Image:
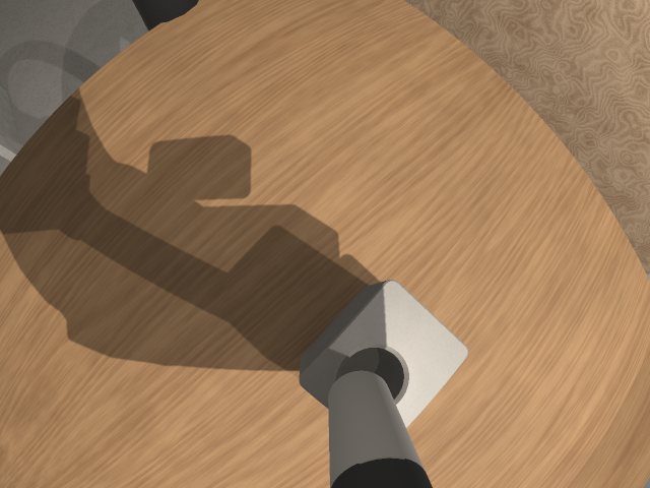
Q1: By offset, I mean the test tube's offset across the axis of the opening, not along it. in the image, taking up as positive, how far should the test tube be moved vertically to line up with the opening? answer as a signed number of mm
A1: +5.3 mm
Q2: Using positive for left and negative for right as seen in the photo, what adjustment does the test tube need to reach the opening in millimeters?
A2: -6.8 mm
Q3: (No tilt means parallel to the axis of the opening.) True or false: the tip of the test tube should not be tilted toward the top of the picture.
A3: True
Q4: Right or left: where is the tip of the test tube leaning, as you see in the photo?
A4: right
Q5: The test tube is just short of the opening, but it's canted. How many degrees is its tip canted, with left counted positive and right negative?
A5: -3°
